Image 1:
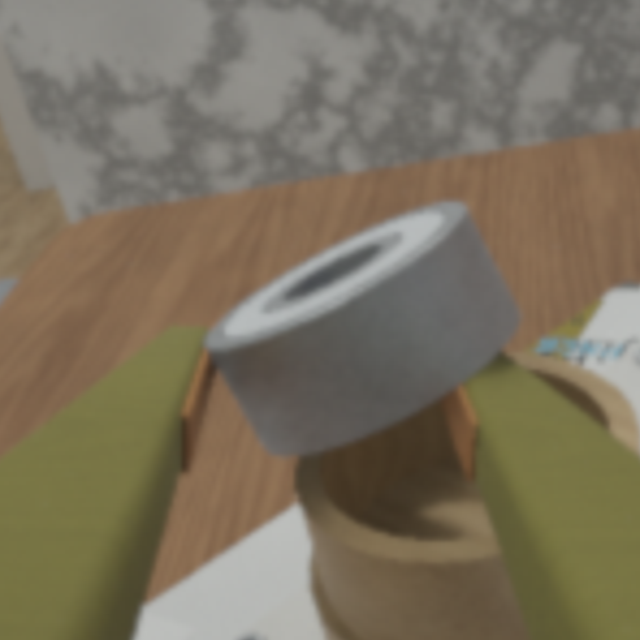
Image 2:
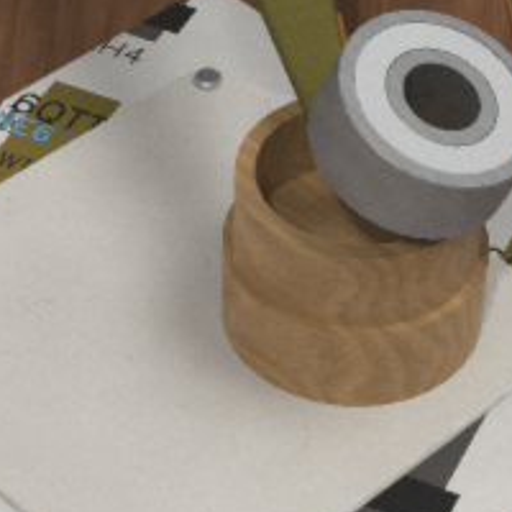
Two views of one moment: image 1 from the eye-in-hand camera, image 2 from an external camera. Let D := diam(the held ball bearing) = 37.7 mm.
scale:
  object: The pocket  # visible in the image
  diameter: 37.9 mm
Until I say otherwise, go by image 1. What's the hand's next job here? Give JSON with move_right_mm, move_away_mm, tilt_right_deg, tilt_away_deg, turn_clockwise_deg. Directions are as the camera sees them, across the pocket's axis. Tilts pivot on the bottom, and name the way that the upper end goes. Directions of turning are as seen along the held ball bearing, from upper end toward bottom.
{"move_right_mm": 7.3, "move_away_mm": -5.3, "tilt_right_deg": 15, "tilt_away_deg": -14, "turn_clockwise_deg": 0}
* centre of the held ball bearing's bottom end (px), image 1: [388, 375]
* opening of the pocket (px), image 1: [462, 444]
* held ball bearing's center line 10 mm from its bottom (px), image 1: [353, 310]
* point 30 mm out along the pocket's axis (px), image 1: [419, 239]
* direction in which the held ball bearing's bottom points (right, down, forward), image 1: [0.47, 0.85, 0.22]
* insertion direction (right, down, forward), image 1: [0.22, 0.85, 0.47]
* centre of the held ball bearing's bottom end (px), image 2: [409, 148]
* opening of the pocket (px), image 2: [360, 171]
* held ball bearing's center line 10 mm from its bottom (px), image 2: [429, 115]
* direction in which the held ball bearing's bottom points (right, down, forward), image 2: [-0.31, 0.57, 0.76]
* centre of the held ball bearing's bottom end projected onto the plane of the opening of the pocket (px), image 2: [405, 188]
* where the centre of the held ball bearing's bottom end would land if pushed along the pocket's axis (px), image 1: [402, 433]
